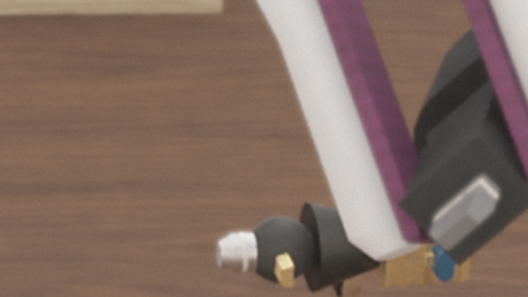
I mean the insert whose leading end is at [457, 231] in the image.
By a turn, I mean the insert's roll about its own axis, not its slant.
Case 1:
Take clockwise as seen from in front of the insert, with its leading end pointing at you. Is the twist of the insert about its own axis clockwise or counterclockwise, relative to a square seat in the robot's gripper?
Counterclockwise
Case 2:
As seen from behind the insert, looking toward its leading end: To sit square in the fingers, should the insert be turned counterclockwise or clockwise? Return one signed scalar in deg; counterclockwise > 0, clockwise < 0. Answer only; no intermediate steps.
17
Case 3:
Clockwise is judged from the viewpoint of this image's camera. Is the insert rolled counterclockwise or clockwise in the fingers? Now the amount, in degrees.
Counterclockwise, 17°
